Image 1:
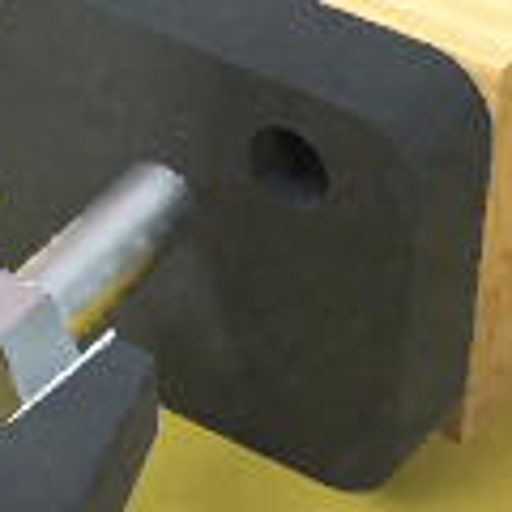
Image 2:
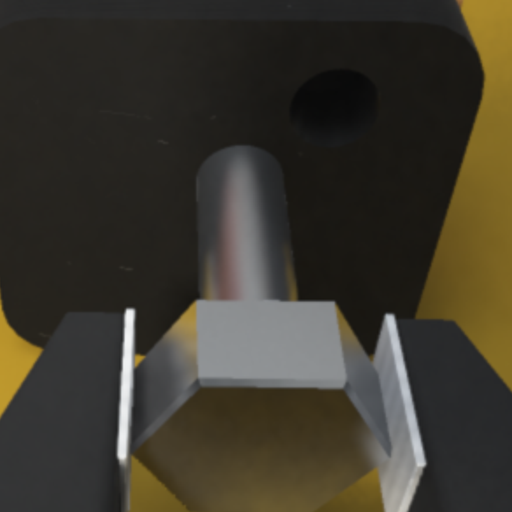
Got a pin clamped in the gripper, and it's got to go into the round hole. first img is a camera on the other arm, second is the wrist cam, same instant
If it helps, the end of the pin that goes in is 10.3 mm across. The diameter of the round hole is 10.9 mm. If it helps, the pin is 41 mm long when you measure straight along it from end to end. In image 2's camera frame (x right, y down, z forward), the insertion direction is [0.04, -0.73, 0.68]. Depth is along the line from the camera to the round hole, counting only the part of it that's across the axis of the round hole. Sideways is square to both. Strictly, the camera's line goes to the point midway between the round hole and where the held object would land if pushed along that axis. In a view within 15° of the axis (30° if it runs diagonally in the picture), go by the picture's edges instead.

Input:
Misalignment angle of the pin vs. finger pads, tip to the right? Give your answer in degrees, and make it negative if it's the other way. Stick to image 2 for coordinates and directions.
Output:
-1
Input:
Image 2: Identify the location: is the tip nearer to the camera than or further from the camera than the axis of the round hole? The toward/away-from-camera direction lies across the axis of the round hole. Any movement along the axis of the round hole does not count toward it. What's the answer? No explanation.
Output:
further
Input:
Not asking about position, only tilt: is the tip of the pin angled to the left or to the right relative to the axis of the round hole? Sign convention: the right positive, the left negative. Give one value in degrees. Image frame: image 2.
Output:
0
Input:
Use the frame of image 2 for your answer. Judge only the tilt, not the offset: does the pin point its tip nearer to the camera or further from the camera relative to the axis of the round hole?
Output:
nearer
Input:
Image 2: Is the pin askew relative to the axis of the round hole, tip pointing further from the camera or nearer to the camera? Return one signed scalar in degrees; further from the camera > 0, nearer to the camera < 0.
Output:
-2
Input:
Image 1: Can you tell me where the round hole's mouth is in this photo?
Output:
[287, 169]
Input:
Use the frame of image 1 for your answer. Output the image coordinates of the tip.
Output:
[169, 193]
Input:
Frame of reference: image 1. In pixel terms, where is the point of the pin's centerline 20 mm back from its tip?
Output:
[67, 288]
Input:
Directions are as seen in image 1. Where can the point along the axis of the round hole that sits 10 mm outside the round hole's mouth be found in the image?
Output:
[238, 212]
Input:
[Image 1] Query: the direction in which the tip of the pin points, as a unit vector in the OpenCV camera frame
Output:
[0.58, -0.54, 0.60]
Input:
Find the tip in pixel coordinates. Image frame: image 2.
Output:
[238, 172]
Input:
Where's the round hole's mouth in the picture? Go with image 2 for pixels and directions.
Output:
[334, 109]
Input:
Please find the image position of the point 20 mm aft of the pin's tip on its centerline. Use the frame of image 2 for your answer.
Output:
[247, 292]
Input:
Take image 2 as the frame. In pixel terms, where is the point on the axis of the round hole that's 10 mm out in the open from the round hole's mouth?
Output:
[344, 158]
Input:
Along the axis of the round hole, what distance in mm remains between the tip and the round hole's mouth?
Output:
6.8 mm
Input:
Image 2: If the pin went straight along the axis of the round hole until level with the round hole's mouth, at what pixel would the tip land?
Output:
[236, 139]
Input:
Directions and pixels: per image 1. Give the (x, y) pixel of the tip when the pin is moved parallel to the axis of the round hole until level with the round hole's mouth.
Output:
[203, 165]
